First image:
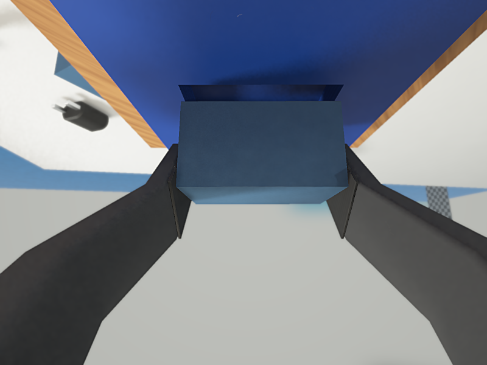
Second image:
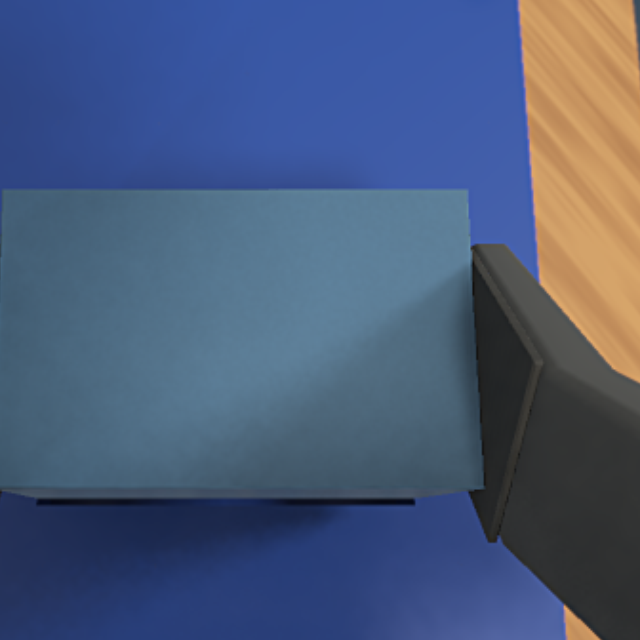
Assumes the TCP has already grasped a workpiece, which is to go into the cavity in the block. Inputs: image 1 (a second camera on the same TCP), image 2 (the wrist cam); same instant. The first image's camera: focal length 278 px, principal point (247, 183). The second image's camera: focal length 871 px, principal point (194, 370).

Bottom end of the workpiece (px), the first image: (258, 123)
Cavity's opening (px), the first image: (258, 110)
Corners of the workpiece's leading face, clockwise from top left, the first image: (180, 101), (341, 100), (316, 139), (198, 140)
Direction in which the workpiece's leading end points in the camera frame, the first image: [0.00, -0.97, 0.23]
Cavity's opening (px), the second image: (224, 383)
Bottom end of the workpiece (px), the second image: (226, 379)
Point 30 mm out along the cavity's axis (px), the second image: (233, 338)
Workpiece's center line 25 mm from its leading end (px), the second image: (234, 340)
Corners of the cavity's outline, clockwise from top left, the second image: (44, 268), (404, 267), (415, 505), (36, 505)
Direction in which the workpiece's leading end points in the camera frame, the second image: [0.00, 0.18, 0.98]
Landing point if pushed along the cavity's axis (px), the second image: (225, 385)
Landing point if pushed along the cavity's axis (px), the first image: (258, 110)
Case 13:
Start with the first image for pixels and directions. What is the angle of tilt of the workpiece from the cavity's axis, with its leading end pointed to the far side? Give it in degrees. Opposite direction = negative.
0
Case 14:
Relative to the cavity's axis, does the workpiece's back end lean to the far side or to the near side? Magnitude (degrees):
0°
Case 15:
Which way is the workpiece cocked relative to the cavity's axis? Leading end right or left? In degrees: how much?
0°
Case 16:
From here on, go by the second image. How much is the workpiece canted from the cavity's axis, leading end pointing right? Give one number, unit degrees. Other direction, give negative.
0
